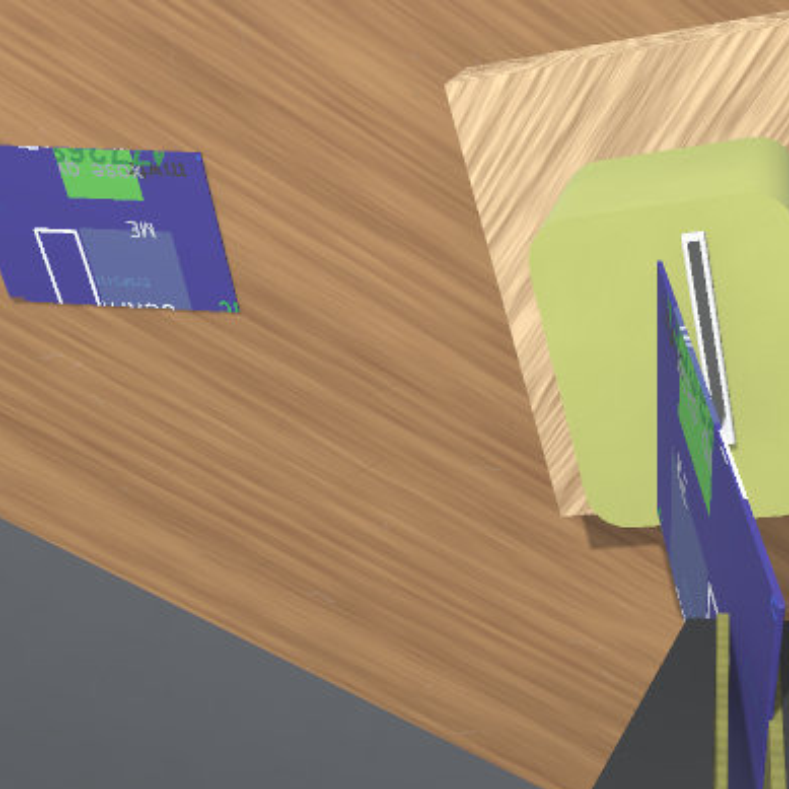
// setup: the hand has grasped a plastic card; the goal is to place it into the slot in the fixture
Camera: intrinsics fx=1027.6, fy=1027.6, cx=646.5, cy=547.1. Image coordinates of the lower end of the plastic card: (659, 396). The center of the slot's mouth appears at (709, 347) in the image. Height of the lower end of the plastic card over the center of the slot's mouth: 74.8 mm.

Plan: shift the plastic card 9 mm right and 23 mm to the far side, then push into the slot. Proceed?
No. Swing the plastic card's rear end 16° left, pivoting on its leading end. Twist it 10° counterclockwise, as seen from its rear end. Then make that move, and push it straight in.
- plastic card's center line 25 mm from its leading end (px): (681, 475)
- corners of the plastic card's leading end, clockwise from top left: (656, 268), (661, 267), (661, 504), (656, 504)
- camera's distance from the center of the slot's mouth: 27.1 cm
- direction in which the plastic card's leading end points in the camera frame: [-0.14, -0.64, 0.75]
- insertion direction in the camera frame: [0.12, -0.58, 0.80]
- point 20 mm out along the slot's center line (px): (703, 382)
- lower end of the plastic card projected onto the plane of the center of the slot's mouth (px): (693, 254)
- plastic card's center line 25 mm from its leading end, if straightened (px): (642, 466)
